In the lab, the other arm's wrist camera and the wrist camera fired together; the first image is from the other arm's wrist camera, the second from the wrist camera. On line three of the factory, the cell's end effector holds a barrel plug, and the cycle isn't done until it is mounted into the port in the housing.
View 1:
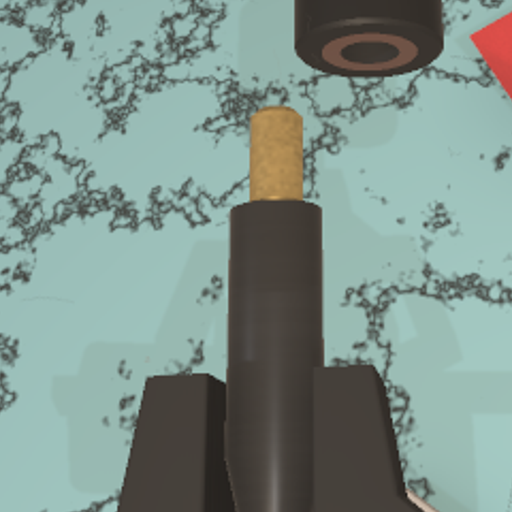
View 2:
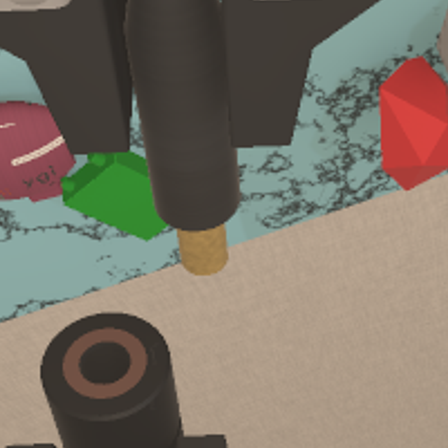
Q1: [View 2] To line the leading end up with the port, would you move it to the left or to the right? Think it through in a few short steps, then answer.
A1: Leading end at (205, 261), port at (104, 362)
Gap along the axis ≈ 0.8 mm
Pushed straight in, it lands at (205, 266)
Its miss has a component of 116.0 px to the right
Scale that way ≈ 8.84 px/mm
Offset = 116.0 / 8.84 = 13.1 mm
Answer: Left
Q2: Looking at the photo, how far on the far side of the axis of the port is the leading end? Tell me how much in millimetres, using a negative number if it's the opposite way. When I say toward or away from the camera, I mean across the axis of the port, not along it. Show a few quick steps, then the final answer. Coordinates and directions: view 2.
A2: View 2: leading end at (205, 261), port at (104, 362)
View 1: leading end at (276, 111), port at (369, 52)
Let g be the gap along the axis, d the offset away from view 2's camera, and s the offset to the right in view 2
s ≈ 13.1 mm
In view 2 it looks 8.5 mm out along the axis: 0.57 g + 0.82 d - 0.07 s = 8.5
In view 1 it looks 6.1 mm out along the axis: 0.92 g + 0.38 d + 0.09 s = 6.1
Solving: g = 0.8 mm, d = 10.9 mm
Answer: 10.9
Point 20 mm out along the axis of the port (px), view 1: (374, 256)
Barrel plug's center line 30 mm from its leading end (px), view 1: (275, 401)
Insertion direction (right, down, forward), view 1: [-0.05, -0.93, 0.37]
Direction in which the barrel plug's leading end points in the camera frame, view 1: [-0.06, -0.93, 0.37]
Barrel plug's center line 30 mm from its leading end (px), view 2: (180, 65)
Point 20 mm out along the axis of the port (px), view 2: (75, 247)
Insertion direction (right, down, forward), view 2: [0.04, 0.59, 0.81]
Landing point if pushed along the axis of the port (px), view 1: (276, 104)
